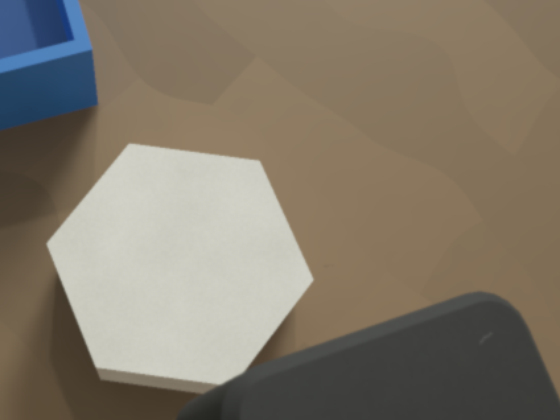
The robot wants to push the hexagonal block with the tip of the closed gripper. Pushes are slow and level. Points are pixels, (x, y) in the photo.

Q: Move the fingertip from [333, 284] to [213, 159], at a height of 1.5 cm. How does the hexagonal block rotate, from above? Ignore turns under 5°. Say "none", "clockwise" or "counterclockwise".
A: counterclockwise
